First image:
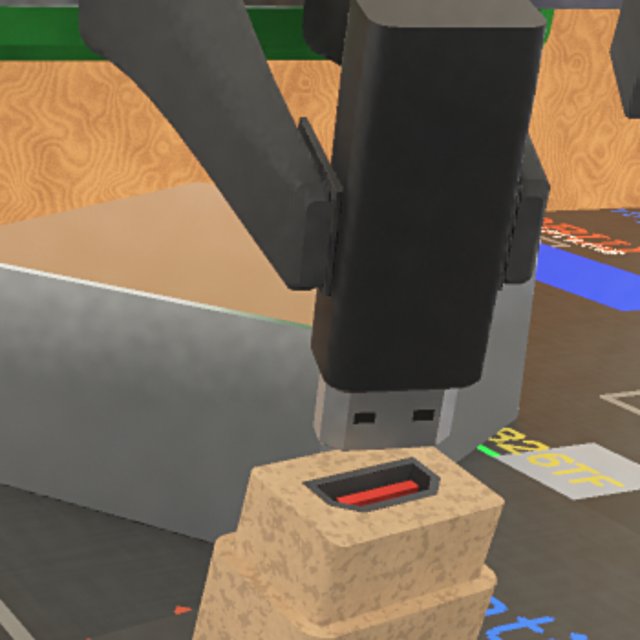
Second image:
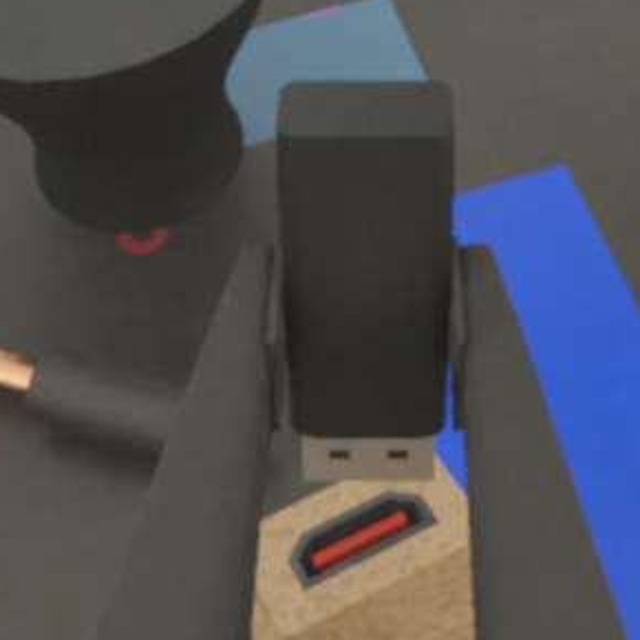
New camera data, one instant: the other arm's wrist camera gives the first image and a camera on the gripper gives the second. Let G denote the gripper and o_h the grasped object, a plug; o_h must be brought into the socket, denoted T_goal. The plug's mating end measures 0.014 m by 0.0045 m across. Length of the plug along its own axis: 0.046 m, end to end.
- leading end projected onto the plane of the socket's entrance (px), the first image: [365, 499]
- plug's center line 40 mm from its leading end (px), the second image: [366, 162]
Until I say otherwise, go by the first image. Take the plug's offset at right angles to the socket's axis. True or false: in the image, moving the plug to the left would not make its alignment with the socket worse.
False
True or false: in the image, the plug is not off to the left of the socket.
False
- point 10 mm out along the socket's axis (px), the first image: [403, 406]
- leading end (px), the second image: [369, 467]
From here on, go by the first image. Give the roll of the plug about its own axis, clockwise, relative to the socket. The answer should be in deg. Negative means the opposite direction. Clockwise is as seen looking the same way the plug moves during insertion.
+26
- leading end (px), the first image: [383, 437]
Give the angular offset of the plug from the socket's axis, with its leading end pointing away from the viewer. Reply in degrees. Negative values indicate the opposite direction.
+8
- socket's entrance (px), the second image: [358, 534]
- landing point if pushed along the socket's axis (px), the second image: [380, 511]
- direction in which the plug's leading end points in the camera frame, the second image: [0.00, 0.80, 0.60]
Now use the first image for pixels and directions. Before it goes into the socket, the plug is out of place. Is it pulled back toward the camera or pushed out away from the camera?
Pulled back
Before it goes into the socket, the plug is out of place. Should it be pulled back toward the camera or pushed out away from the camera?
Pushed out
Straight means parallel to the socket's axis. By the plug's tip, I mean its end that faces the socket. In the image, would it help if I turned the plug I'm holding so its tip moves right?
No
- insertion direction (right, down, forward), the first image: [-0.20, 0.86, 0.47]
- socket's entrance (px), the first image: [380, 486]
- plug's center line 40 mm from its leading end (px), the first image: [438, 71]
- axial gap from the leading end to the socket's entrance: 7.7 mm
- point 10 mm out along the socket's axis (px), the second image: [343, 477]
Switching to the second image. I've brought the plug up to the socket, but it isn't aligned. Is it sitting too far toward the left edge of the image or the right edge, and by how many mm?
The right edge, 3.0 mm
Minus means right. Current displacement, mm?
-3.0 mm
